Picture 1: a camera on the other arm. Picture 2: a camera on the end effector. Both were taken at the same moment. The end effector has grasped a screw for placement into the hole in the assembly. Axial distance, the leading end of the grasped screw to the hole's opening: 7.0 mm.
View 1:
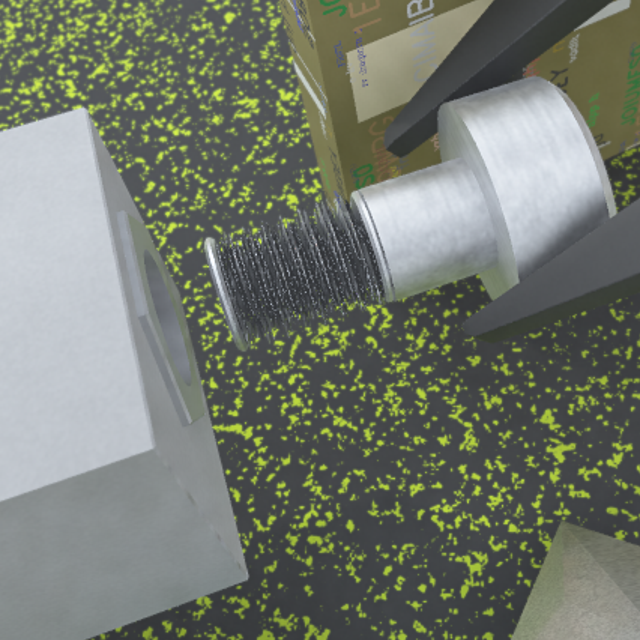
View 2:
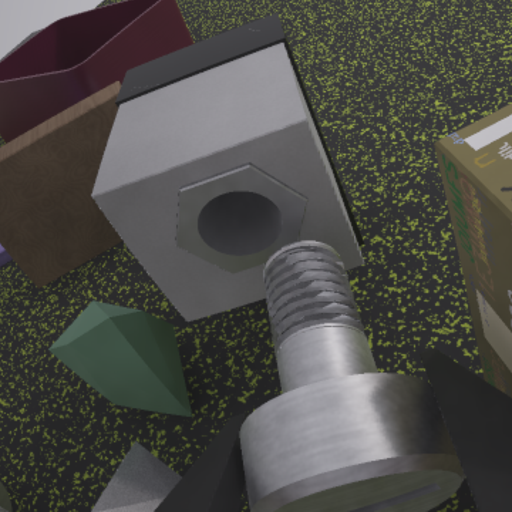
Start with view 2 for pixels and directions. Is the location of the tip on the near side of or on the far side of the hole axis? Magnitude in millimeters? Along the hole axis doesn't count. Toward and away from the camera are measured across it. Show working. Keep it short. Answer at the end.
View 2: tip at (302,268), hole at (240,225)
View 1: tip at (221,295), hole at (168,317)
Let g be the gap along the axis, d the offset away from view 2's camera, and s the offset to the right in view 2
s ≈ 13.2 mm
In view 2 it looks 11.8 mm out along the axis: 0.66 g + 0.75 d - 0.06 s = 11.8
In view 1 it looks 9.0 mm out along the axis: 0.99 g + 0.08 d + 0.09 s = 9.0
Solving: g = 7.0 mm, d = 10.6 mm
=> 10.6 mm to the far side

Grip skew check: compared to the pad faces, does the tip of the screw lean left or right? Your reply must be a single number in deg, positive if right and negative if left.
0

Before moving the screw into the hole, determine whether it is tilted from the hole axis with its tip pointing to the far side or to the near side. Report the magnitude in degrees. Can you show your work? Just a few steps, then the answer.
If it were straight, the screw would be seen about 47° from end-on
It's seen about 47° from end-on
Its rear end leans 47 - 47 = 0°
=> 0°
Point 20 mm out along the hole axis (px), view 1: (301,274)
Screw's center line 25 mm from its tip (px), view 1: (369,247)
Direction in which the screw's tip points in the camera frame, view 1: [-0.94, 0.31, -0.14]
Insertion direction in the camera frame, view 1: [-0.94, 0.31, -0.14]
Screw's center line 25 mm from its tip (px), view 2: (322,350)
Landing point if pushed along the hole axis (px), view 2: (298,248)
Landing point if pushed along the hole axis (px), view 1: (179,309)
